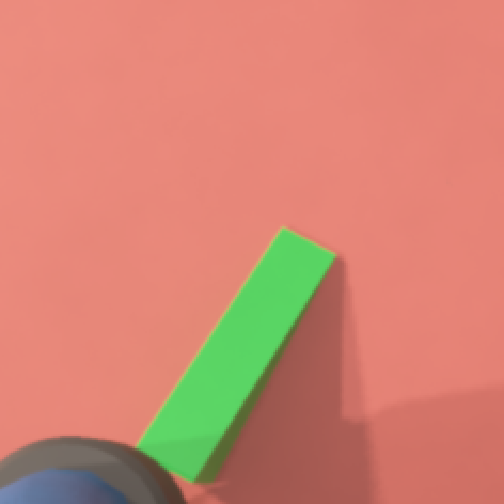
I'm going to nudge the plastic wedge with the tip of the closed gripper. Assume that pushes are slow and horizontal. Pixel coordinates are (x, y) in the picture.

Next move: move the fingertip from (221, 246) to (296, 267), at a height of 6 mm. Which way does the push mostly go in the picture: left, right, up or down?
right

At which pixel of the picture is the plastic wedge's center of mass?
(223, 384)

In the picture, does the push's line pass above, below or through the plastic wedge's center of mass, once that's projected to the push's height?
Above it

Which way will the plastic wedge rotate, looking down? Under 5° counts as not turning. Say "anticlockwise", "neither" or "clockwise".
clockwise
